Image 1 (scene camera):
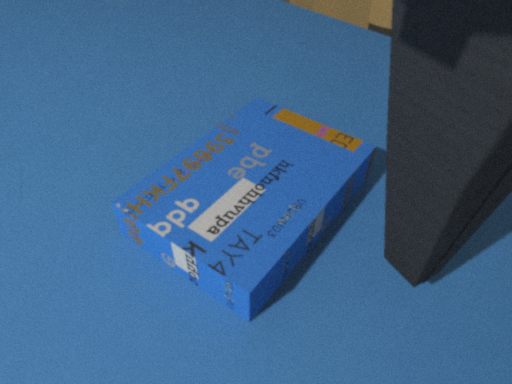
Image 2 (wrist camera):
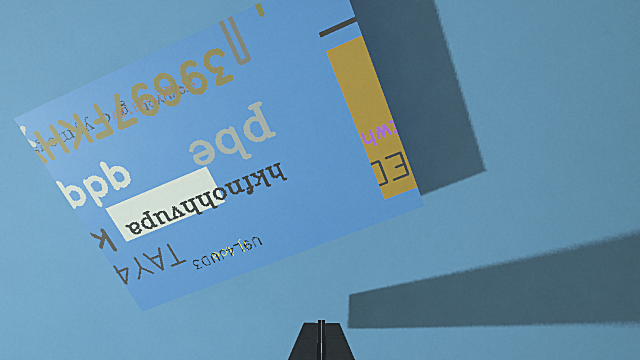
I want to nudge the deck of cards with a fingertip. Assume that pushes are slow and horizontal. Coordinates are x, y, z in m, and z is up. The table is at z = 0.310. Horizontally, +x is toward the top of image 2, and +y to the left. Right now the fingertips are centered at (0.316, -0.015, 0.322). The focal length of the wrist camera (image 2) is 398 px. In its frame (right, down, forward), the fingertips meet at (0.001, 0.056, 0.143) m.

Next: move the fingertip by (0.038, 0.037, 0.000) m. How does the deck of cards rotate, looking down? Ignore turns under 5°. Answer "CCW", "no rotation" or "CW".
CW
